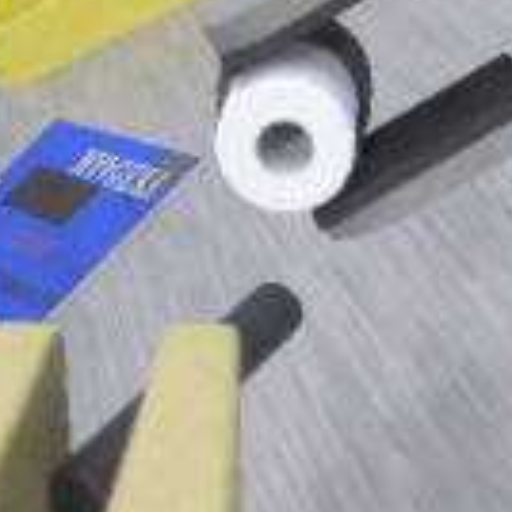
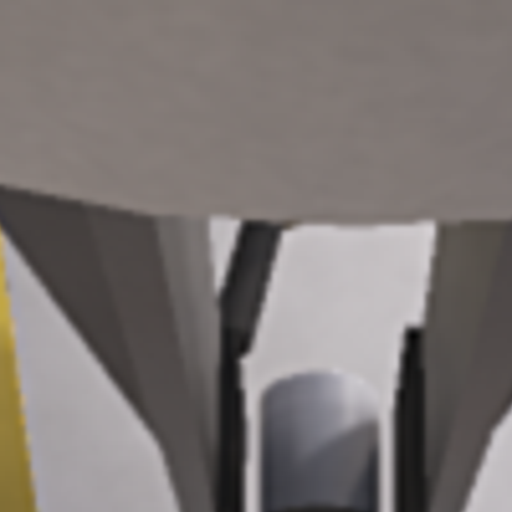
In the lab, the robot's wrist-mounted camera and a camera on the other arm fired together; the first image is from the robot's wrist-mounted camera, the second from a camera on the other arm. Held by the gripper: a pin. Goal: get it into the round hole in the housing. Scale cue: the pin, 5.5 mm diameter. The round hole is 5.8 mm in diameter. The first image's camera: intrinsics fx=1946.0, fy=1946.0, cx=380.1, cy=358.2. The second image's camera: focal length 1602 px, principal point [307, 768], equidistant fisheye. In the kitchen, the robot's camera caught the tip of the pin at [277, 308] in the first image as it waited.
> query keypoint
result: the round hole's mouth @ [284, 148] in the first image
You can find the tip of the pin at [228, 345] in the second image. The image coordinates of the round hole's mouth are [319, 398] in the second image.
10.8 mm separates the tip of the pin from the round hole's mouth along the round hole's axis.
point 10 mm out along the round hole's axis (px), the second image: [319, 322]
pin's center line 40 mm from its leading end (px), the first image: [90, 487]

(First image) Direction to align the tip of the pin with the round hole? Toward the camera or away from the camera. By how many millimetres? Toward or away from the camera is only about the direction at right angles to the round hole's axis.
toward, 12.2 mm

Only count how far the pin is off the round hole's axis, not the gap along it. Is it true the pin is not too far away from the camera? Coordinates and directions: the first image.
No
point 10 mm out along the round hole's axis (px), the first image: [279, 179]
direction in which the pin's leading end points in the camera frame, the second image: [-0.15, 0.85, -0.51]
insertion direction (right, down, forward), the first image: [0.01, -0.38, 0.92]
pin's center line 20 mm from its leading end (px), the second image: [258, 237]
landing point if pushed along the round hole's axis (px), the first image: [283, 268]
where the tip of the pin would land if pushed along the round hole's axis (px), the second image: [226, 426]
